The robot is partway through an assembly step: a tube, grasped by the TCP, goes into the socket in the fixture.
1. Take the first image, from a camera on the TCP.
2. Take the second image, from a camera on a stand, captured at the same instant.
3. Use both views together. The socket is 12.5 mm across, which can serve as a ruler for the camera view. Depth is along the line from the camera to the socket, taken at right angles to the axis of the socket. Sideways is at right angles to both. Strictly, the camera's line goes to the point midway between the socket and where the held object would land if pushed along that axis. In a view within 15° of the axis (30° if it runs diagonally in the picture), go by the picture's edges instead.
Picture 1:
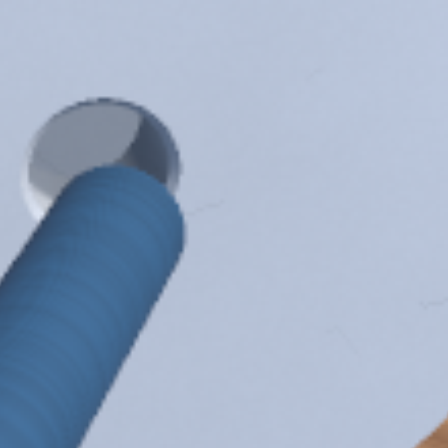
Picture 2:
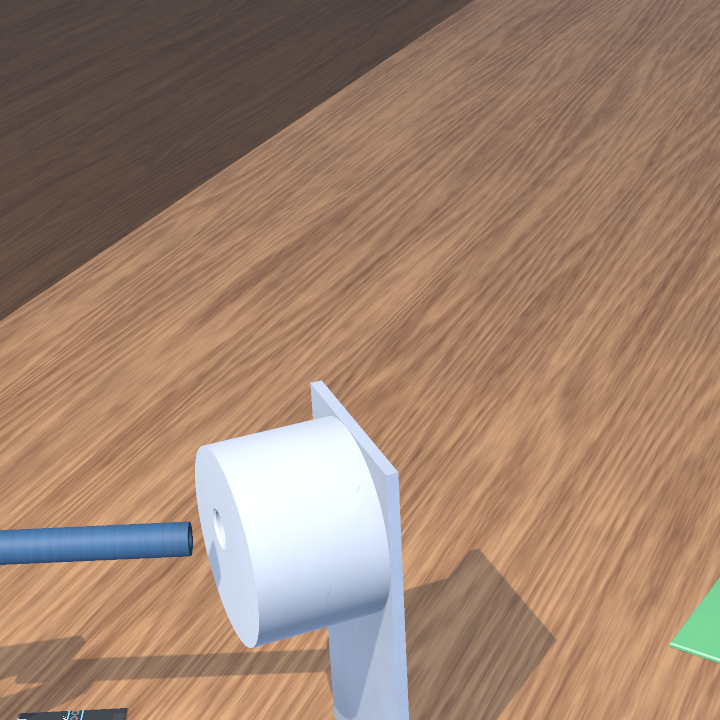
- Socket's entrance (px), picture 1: (100, 173)
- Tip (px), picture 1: (118, 228)
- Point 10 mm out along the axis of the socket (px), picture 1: (119, 216)
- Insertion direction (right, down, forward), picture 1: [0.00, -0.34, 0.94]
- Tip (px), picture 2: (190, 538)
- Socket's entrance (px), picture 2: (219, 528)
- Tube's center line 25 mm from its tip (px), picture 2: (114, 542)
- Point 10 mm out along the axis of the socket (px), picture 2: (190, 536)
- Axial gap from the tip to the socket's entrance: 10 mm
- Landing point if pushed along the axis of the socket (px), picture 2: (219, 531)
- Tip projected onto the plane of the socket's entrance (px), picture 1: (98, 184)

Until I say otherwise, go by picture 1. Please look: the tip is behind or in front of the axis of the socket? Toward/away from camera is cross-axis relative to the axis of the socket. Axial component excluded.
Behind

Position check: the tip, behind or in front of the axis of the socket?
Behind

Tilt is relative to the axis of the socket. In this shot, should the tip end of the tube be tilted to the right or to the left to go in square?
It should be tilted to the left.

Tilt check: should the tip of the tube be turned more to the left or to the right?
left

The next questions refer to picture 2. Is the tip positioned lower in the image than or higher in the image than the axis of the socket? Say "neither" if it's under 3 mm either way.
neither

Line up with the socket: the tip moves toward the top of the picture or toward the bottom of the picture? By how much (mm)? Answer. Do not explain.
Up, 1 mm

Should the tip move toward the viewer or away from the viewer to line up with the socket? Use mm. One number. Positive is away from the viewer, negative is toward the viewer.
-1

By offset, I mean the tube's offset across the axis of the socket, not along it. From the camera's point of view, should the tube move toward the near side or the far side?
Toward the near side.
